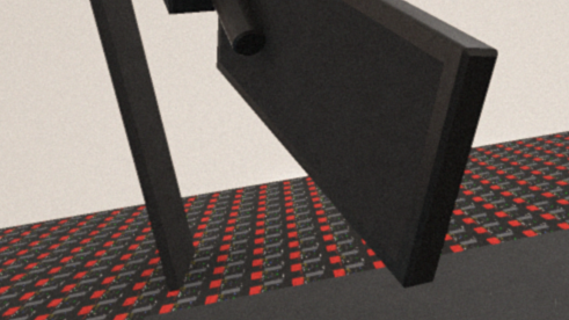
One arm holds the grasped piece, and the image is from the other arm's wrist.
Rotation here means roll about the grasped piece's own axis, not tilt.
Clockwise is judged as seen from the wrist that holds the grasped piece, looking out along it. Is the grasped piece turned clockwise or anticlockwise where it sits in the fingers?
Anticlockwise
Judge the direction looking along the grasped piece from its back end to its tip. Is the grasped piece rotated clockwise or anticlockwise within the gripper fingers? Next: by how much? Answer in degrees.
8.8° anticlockwise
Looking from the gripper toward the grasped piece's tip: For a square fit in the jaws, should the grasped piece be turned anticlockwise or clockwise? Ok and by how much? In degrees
8.8° clockwise
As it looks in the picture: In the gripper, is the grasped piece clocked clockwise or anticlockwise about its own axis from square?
Clockwise
